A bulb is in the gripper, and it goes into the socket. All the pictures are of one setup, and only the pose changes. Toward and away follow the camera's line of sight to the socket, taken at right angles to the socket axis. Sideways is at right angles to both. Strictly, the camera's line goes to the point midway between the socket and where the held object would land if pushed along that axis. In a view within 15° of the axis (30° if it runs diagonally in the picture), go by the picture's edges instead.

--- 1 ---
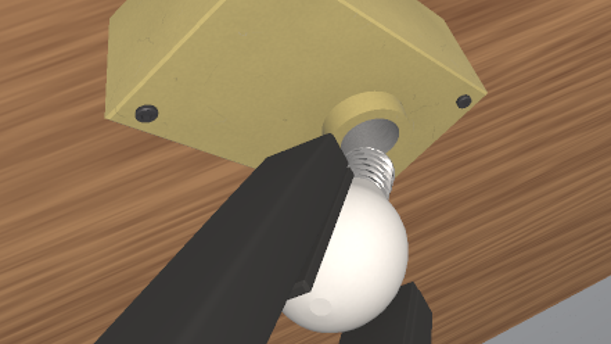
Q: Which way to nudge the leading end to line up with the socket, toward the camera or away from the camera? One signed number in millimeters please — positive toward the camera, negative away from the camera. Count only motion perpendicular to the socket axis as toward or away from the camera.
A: 1.9
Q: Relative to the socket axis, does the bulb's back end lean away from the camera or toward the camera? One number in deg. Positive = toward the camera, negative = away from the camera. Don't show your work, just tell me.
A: 25.8
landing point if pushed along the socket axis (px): (360, 149)

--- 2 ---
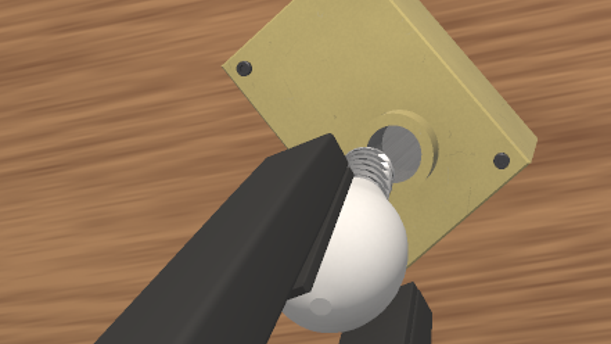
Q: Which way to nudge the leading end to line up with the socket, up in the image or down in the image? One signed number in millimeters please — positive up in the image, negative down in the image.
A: 1.6
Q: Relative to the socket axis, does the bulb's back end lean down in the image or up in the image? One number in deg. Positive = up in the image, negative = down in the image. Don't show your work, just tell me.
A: -18.7
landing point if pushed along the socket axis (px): (381, 160)

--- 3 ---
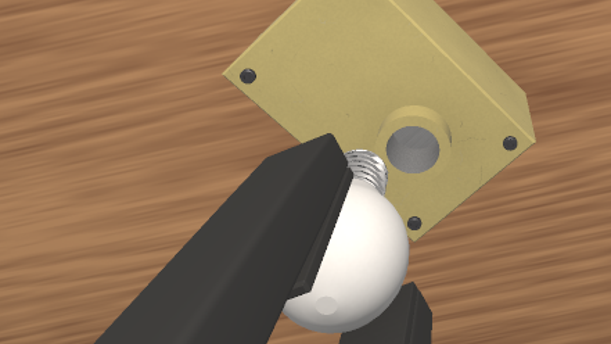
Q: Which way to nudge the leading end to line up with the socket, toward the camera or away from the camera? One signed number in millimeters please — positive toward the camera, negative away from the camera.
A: -3.4
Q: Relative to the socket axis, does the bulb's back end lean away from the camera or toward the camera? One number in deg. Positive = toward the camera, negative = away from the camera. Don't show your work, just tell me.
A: 1.0
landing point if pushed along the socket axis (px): (373, 130)

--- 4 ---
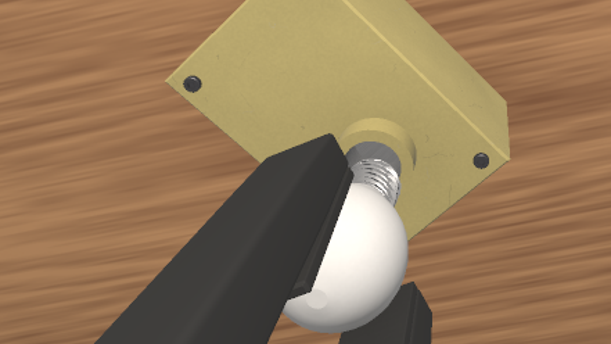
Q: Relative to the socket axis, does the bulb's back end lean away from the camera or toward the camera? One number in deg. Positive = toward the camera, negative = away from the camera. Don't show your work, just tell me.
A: 5.5
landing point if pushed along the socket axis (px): (378, 168)

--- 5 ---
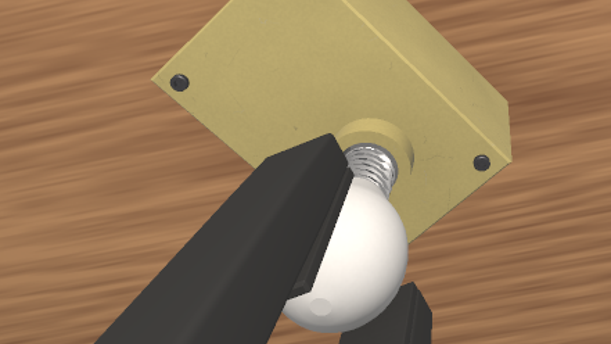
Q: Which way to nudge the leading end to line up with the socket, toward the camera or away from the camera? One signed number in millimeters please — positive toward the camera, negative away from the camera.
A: 0.0
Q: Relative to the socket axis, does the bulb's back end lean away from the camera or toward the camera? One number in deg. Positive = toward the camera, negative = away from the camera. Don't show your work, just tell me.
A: 0.0
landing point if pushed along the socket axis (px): (367, 170)

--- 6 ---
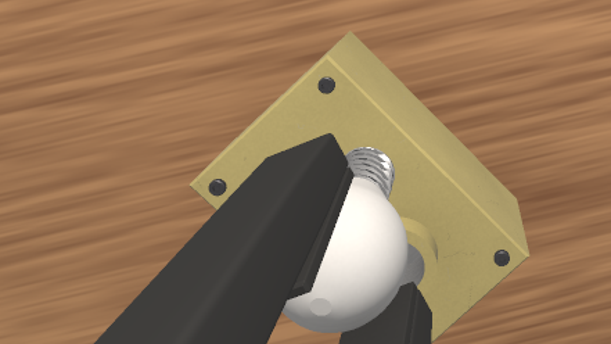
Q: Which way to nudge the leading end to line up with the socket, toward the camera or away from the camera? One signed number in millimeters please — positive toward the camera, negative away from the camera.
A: -25.9
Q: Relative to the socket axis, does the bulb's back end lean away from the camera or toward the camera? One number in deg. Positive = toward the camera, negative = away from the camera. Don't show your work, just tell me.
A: -9.7
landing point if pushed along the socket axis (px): (369, 164)

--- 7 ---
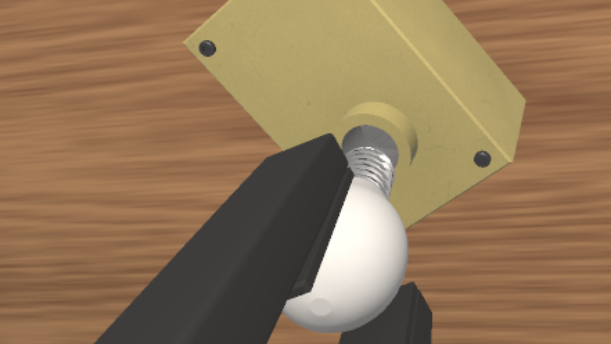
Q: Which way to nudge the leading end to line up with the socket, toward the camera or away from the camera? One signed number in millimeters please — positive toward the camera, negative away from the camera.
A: 1.0
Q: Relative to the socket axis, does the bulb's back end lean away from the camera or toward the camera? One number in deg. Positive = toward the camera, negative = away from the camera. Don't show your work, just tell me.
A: 5.4
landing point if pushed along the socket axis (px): (374, 158)

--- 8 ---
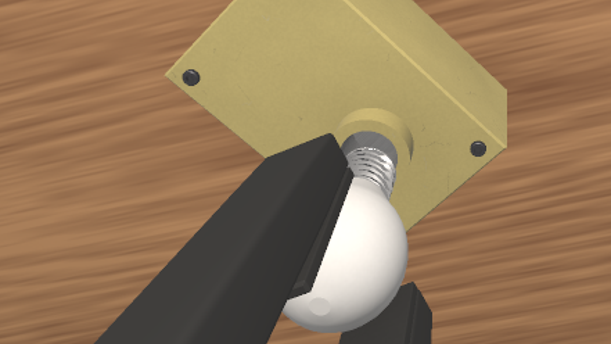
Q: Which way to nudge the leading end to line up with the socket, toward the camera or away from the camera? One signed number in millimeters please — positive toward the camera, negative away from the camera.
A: -1.6
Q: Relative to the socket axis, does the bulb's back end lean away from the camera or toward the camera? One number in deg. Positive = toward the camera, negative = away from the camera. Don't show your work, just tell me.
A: 1.3
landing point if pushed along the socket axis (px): (375, 153)
